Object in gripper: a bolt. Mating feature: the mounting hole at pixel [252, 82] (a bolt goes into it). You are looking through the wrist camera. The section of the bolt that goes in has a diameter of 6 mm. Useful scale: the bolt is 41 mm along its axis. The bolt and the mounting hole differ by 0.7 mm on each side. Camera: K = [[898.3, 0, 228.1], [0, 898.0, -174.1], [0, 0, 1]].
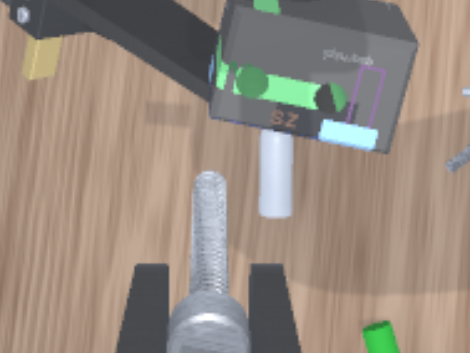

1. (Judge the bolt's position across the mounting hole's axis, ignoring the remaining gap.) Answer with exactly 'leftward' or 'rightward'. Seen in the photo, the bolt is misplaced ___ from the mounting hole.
leftward
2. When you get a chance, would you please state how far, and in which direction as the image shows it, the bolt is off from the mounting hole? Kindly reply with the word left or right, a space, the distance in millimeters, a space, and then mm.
left 9.3 mm
